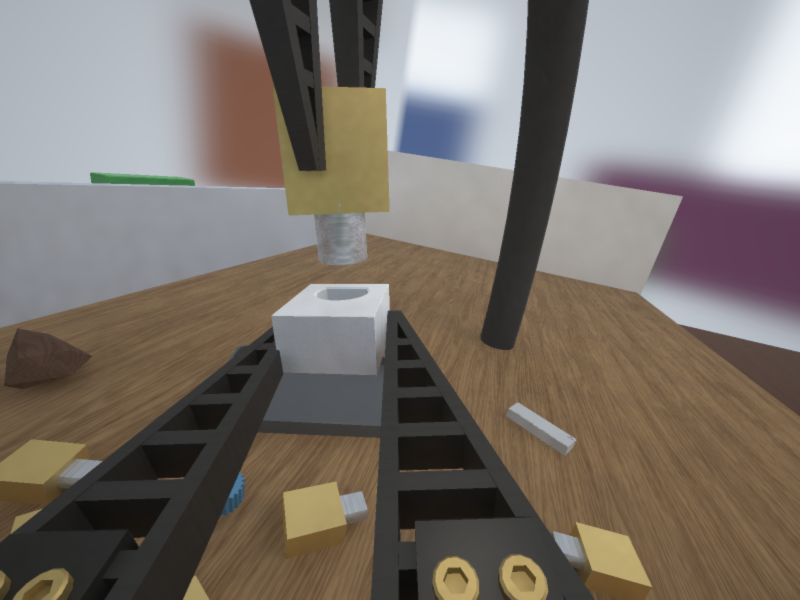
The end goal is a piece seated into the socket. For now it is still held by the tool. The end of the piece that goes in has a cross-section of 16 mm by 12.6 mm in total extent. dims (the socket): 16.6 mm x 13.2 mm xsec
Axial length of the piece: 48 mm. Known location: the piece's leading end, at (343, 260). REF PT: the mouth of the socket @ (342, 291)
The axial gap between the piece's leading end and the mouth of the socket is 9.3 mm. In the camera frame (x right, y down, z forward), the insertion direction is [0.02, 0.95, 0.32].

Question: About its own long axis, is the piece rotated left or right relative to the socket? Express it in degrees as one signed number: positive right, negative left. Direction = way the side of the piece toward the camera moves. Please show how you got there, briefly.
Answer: Across its tip, its midline runs from (320, 261) to (366, 258)
Matched to the socket, that would run from (321, 260) to (365, 260)
So it's rolled about 16° right
Final answer: +16
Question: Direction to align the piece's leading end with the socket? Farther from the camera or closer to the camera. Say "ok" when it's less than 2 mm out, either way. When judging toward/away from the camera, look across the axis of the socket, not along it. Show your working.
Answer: Tip at (343, 260), socket at (342, 291)
Gap along the axis ≈ 9.3 mm
Pushed straight in, it lands at (345, 286)
Its miss has a component of 4.6 px farther from the camera
Scale that way ≈ 0.84 px/mm
Offset = 4.6 / 0.84 = 5.5 mm
Final answer: Closer
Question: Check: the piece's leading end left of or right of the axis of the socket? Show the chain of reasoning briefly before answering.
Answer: Tip at (343, 260), socket at (342, 291)
Gap along the axis ≈ 9.3 mm
Pushed straight in, it lands at (345, 286)
Its miss has a component of 3.6 px right
Scale that way ≈ 3.04 px/mm
Offset = 3.6 / 3.04 = 1.2 mm
Final answer: Right
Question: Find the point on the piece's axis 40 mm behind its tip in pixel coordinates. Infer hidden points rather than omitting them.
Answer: (333, 126)
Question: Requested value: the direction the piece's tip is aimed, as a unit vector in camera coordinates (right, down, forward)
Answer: [0.02, 0.95, 0.32]
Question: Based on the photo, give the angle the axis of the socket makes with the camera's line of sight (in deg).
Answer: 73°
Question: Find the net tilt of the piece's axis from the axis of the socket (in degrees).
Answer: 0°
